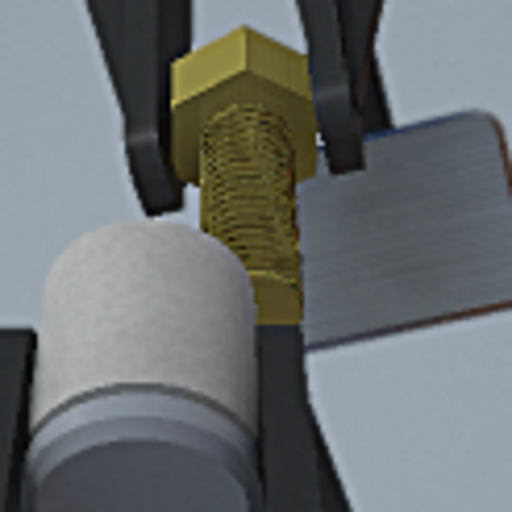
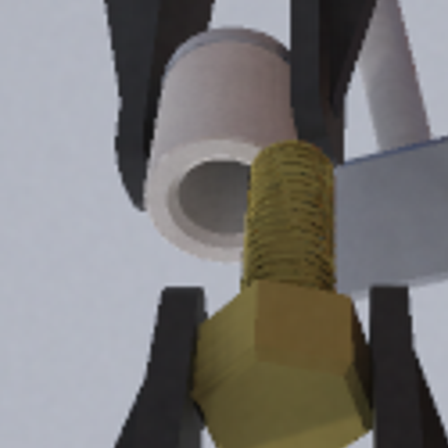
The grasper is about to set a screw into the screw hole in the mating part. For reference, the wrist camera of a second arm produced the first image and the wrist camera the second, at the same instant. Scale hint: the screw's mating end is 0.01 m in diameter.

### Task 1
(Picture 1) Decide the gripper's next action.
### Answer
Shift the screw 9.5 mm left and 3.4 mm closer to the camera. Then push it straight in.

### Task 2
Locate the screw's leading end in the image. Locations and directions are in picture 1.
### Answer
[252, 313]

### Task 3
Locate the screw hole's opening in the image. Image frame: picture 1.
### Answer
[149, 300]

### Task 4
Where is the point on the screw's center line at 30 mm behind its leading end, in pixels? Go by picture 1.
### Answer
[245, 131]

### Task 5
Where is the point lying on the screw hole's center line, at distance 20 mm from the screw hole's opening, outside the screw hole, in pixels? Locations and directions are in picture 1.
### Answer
[153, 171]

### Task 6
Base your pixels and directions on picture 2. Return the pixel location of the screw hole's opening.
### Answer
[224, 203]

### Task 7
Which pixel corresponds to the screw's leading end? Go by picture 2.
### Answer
[292, 173]

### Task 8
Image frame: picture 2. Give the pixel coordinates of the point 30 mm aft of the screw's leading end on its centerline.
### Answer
[285, 359]

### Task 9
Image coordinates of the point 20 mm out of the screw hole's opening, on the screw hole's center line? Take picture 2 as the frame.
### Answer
[213, 319]

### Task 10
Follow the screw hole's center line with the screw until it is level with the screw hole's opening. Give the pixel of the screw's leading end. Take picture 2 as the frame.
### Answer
[292, 163]

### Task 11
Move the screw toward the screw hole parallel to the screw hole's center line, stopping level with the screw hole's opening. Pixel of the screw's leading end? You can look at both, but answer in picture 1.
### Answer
[252, 328]

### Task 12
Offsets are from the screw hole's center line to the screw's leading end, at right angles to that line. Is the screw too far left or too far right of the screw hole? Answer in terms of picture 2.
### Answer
right

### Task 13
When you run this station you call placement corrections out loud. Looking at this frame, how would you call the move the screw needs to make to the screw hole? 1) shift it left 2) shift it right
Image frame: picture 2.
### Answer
1
